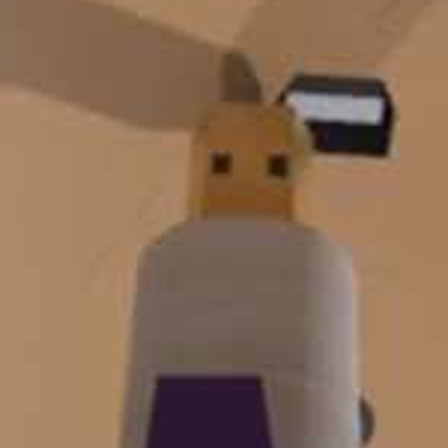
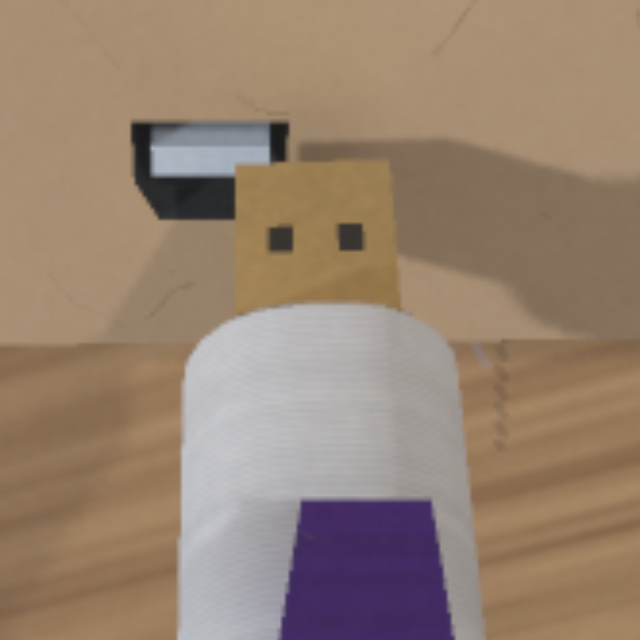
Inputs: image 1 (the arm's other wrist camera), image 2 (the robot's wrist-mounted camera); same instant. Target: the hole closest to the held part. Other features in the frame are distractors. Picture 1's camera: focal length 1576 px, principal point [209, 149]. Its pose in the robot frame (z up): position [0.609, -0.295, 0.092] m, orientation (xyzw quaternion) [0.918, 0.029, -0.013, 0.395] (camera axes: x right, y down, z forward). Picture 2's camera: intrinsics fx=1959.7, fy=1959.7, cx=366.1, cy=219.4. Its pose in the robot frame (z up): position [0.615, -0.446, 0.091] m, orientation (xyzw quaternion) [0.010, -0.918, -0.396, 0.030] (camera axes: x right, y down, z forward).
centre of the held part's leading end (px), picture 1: [251, 140]
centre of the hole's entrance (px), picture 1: [333, 116]
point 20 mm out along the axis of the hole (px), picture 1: [336, 357]
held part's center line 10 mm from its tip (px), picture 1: [246, 255]
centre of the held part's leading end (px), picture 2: [313, 206]
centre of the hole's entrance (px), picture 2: [210, 171]
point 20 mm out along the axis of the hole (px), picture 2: [207, 472]
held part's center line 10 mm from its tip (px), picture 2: [319, 351]
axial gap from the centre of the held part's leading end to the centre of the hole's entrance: 3 mm
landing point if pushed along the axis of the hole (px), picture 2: [312, 170]
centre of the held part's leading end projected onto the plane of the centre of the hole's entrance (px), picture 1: [252, 111]

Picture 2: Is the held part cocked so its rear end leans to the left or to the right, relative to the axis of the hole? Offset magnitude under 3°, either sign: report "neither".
neither

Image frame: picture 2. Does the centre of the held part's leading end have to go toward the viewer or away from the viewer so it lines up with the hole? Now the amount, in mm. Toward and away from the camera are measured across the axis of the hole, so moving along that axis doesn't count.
0 mm

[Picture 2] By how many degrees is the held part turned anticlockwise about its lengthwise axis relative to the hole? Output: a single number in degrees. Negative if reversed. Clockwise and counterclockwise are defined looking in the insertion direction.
2

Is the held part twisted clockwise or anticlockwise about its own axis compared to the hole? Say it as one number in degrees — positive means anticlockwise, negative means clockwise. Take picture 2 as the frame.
2

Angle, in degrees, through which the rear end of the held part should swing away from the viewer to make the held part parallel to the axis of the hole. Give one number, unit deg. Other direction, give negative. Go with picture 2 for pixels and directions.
0

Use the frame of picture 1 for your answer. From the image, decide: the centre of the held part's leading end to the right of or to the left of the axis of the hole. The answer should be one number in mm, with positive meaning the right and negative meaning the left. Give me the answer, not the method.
-6
